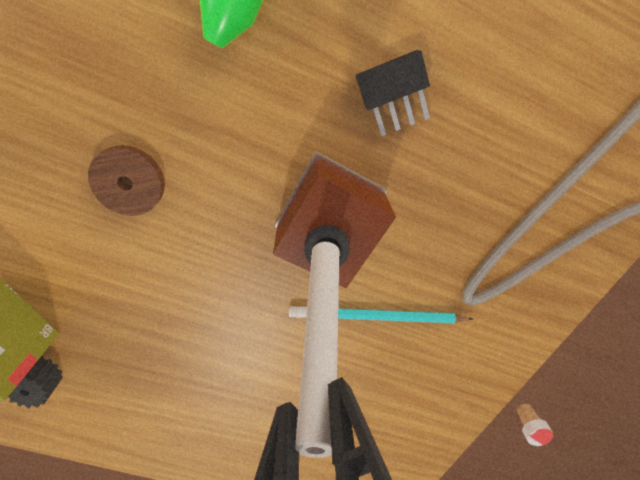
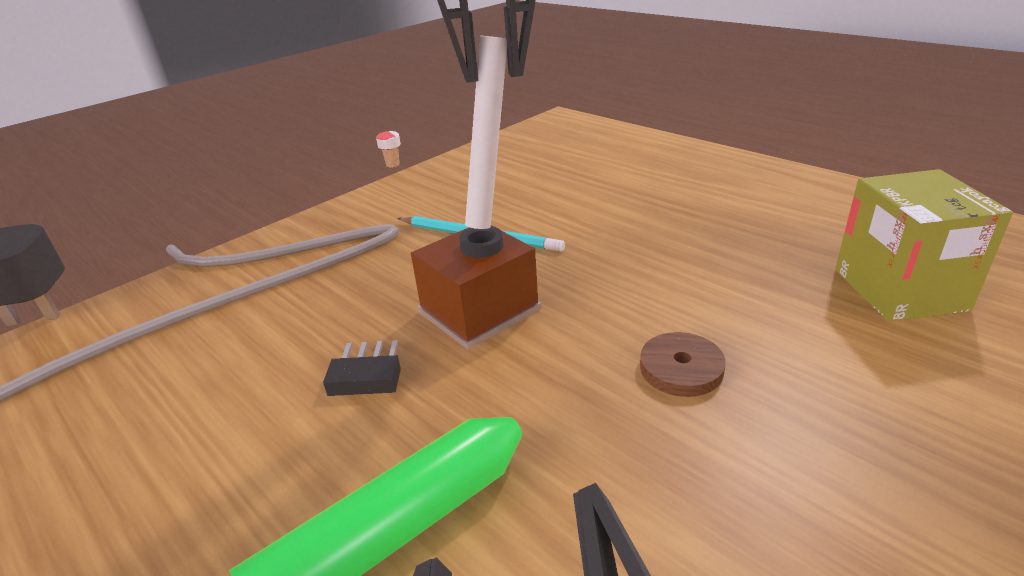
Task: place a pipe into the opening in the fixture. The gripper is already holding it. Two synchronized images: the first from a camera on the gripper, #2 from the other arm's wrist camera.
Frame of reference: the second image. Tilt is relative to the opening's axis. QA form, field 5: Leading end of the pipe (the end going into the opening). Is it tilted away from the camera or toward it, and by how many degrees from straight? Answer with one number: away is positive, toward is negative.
-13°
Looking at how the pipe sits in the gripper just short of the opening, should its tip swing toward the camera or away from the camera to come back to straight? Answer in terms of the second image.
Its tip should swing 13° away from the camera.
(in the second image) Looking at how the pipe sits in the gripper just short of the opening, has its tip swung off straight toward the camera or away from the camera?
Its tip has swung 13° toward the camera.
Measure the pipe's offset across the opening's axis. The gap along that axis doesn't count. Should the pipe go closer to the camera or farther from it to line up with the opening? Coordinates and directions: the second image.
Farther
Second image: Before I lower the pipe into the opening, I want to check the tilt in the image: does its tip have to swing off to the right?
Yes
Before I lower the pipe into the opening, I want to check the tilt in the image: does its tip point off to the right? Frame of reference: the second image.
No
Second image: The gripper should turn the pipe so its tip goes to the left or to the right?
So the tip goes to the right.
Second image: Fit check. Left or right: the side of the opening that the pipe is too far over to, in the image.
Left
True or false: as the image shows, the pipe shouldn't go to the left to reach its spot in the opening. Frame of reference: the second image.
True
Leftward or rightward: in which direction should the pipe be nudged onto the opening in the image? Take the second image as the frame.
Rightward
